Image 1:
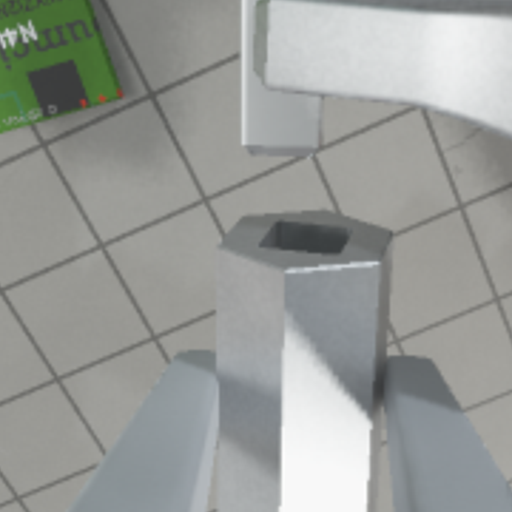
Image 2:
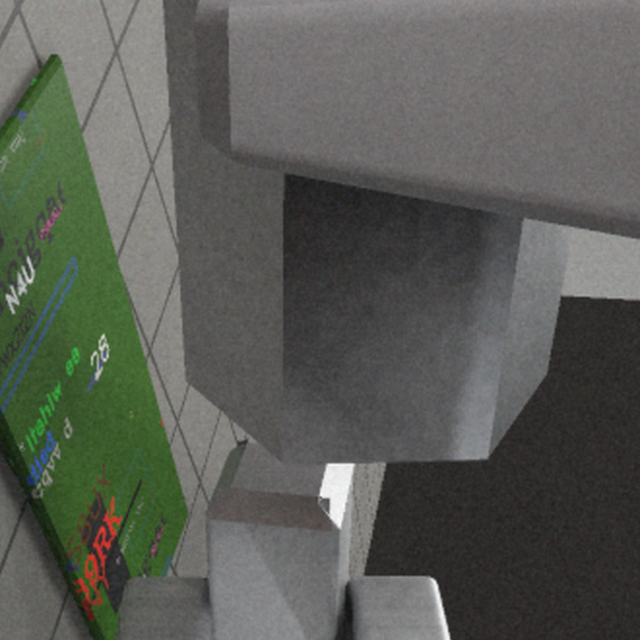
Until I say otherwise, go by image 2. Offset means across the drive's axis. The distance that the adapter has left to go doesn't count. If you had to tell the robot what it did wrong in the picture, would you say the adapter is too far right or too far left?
I'd say it's too far right.
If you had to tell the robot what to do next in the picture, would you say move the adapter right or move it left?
I'd say move it left.
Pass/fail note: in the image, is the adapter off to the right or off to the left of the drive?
Off to the right
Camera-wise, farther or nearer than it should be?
Nearer
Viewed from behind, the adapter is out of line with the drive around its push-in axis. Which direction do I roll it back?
Clockwise
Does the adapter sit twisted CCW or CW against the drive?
It sits twisted 12° CCW.
